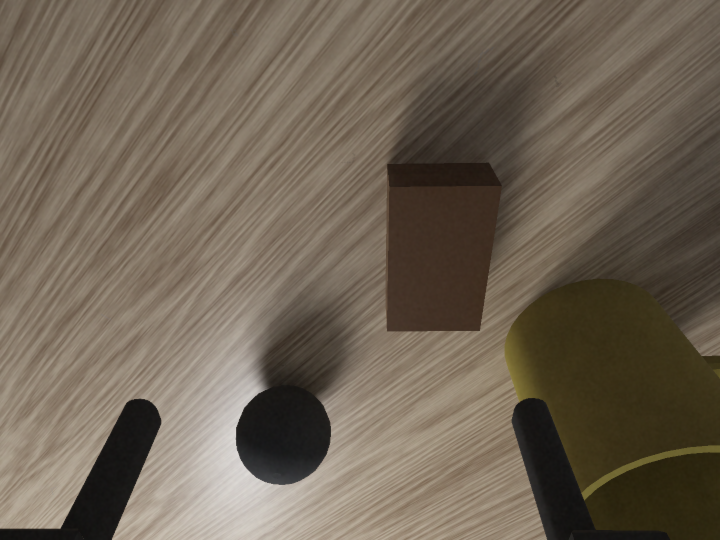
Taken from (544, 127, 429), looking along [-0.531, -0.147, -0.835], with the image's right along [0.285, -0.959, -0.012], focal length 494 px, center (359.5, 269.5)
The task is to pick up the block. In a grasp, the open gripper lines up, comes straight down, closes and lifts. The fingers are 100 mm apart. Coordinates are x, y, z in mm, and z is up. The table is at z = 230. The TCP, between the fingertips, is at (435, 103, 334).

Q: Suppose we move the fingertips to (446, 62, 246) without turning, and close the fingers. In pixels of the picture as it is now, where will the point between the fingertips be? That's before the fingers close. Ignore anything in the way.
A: (444, 254)

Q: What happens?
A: It's held firmly, and lifts cleanly.
